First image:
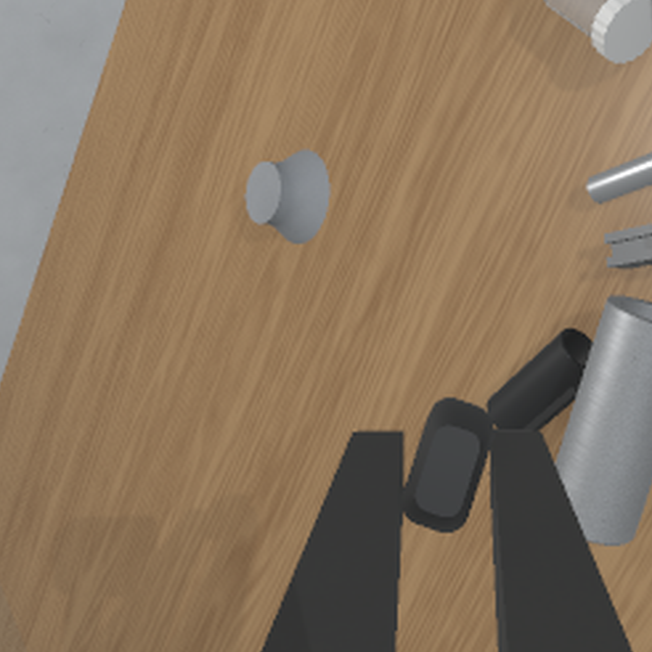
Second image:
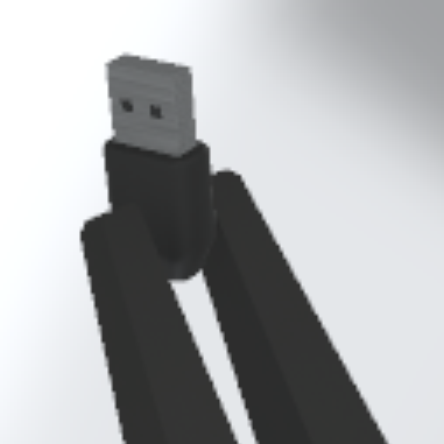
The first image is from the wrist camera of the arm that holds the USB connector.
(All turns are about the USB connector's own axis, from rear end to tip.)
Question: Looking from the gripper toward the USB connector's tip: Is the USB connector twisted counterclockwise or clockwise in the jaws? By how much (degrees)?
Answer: Clockwise, 18°
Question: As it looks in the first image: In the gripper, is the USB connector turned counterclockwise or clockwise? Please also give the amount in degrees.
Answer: Clockwise, 18°
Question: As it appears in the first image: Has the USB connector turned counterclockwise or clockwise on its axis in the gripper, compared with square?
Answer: Clockwise
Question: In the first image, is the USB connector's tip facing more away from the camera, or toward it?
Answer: Away
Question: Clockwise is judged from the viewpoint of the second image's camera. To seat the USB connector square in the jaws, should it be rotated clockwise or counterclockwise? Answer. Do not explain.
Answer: Clockwise
